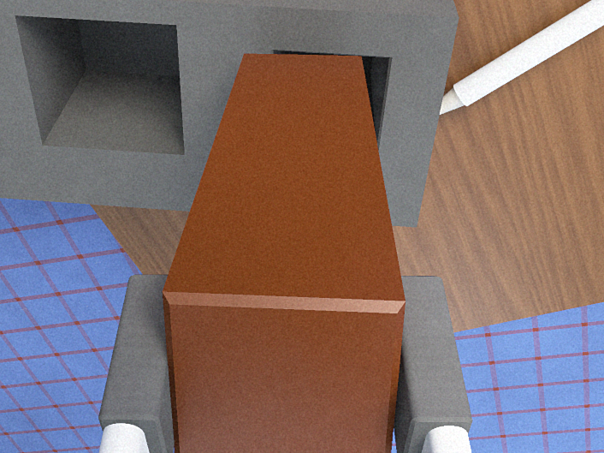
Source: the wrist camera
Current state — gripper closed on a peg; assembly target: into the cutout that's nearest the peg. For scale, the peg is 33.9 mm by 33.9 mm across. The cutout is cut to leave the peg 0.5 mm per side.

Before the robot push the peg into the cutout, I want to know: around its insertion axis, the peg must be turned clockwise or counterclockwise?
Clockwise
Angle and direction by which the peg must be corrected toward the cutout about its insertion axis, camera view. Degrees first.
2° clockwise
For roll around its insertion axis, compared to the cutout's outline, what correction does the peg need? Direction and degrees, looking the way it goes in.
Clockwise 2°
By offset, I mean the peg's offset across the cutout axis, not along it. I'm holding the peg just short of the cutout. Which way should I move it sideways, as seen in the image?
Right.
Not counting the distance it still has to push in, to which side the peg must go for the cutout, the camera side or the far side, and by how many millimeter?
To the far side, 4.6 mm.
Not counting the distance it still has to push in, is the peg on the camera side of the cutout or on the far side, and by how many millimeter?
On the camera side, 4.6 mm.
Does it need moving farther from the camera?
Yes.
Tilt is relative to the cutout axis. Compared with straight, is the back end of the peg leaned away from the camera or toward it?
Toward the camera
